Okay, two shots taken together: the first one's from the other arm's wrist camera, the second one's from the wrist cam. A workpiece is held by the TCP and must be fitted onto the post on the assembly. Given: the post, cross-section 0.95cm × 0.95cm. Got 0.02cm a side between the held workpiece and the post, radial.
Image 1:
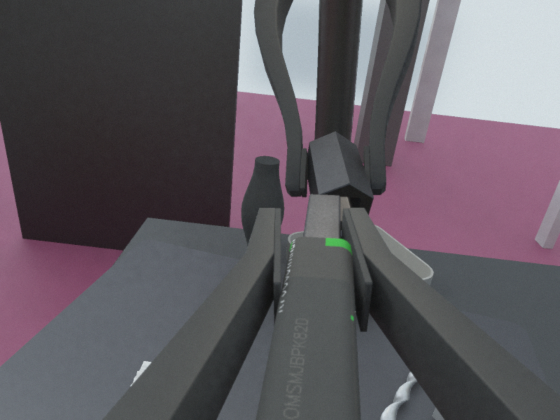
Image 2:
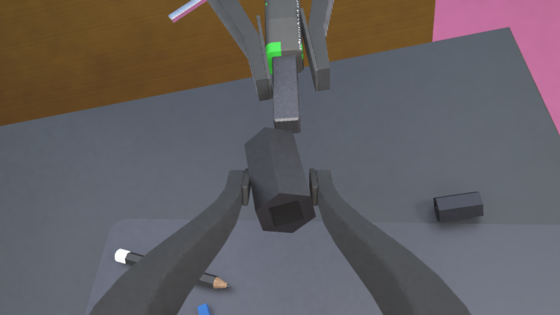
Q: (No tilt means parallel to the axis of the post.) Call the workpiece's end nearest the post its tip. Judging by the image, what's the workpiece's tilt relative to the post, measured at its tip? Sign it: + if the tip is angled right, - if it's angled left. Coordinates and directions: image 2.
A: -8°
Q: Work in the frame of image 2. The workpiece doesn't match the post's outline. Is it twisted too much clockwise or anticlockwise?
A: anticlockwise
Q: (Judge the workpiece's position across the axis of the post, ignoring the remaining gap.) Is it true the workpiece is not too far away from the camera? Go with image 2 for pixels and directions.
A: No
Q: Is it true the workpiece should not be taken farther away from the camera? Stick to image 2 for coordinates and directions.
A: Yes
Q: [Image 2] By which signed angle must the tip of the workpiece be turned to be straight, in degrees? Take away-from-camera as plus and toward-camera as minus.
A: -15°
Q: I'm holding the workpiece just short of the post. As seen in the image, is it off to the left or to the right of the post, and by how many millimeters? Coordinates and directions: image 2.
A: To the left, 6 mm
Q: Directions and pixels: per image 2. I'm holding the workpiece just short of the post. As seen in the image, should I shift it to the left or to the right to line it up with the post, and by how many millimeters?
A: To the right, 6 mm
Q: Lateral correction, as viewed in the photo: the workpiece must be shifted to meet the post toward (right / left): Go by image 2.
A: Right
